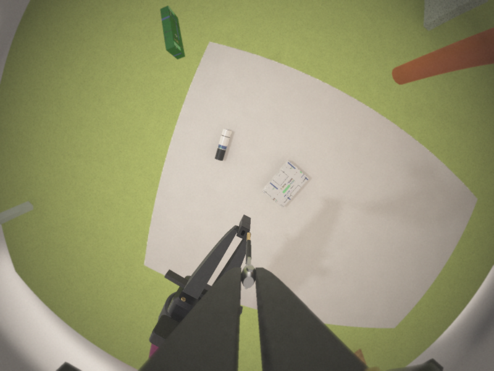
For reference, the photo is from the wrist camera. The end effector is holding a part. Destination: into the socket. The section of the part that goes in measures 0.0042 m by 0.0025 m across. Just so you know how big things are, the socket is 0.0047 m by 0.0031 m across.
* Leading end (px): (248, 234)
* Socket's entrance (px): (243, 233)
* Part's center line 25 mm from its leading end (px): (248, 250)

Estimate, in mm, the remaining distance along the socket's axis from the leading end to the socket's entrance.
Unclear from this far: roughly 2 to 20 mm. A closer look would help.
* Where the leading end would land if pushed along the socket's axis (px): (248, 231)
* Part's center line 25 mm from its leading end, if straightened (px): (247, 247)

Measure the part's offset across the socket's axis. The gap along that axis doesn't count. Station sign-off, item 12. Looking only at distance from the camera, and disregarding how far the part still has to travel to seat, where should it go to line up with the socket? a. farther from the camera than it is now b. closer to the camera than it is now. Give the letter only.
a

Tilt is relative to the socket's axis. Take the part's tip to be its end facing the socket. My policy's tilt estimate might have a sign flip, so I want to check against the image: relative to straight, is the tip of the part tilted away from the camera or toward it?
The tip is tilted toward the camera.

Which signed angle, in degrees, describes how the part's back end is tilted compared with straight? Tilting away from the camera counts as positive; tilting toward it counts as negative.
+7°

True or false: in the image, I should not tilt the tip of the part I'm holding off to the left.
True

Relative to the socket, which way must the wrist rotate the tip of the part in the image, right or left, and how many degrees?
Right, 2 degrees

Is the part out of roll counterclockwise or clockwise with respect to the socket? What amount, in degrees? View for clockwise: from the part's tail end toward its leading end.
Can't tell exactly from this view: somewhere between 20 degrees clockwise and 30 degrees counterclockwise. A closer look or another angle would help.

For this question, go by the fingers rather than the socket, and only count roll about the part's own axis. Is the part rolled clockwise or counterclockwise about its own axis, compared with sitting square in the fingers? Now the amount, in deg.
Hard to tell from this view: probably between 41 degrees clockwise and 9 degrees counterclockwise. I'd look again from closer, or from another side.

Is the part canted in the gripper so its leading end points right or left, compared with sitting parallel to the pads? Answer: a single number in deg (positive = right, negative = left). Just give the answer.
1
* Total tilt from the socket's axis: 7 degrees
